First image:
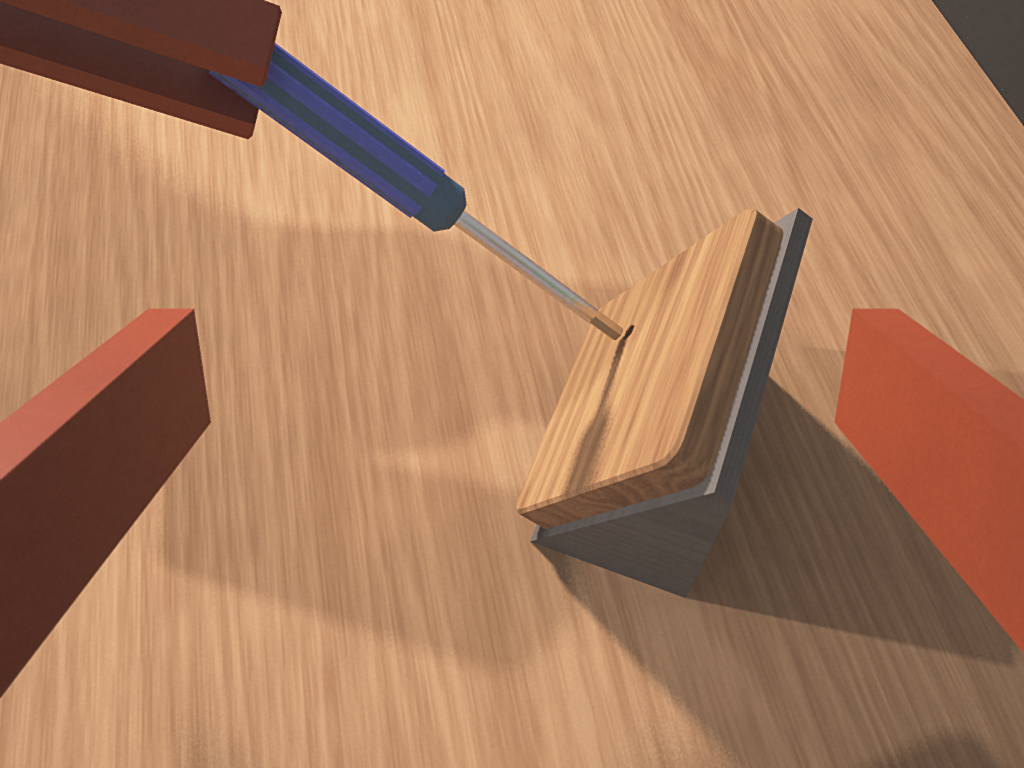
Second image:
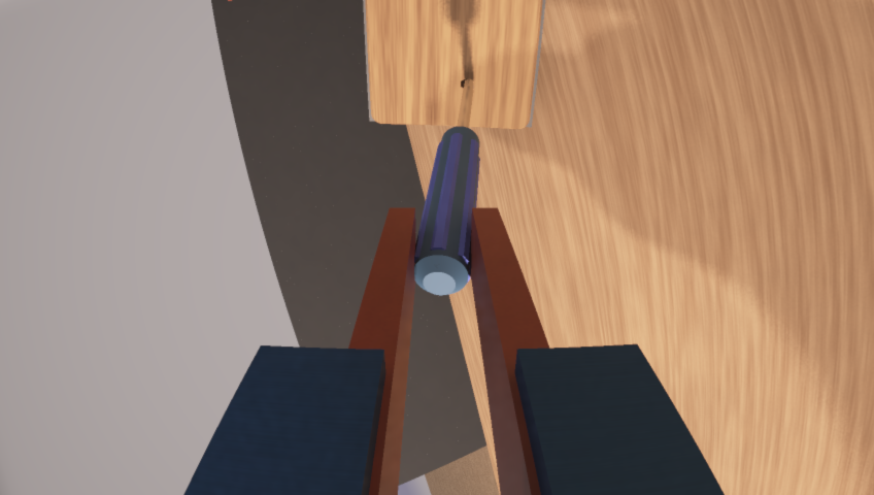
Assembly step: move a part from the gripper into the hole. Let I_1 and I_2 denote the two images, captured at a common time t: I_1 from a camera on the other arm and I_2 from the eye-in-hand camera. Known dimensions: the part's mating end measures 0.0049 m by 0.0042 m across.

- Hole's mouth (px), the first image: (628, 331)
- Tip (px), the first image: (618, 334)
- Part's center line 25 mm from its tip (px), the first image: (552, 285)
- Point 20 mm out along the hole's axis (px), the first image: (573, 295)
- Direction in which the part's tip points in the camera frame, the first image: [0.79, 0.54, 0.29]
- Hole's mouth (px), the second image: (465, 84)
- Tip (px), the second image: (469, 82)
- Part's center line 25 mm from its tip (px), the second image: (466, 103)
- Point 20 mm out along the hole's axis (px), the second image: (465, 99)
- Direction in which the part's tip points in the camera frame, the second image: [0.11, -0.66, 0.75]
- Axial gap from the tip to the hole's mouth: 0.2 cm
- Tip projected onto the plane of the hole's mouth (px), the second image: (469, 81)
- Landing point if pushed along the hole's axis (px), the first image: (623, 338)
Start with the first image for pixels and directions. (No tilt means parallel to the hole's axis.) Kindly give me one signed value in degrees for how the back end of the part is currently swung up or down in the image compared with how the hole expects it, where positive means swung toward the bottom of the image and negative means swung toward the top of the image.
-3°
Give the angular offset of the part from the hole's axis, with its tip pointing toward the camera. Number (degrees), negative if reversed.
-2
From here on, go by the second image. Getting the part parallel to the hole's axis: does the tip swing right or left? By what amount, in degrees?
Left, 3°
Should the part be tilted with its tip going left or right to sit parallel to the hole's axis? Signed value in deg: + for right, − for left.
-3
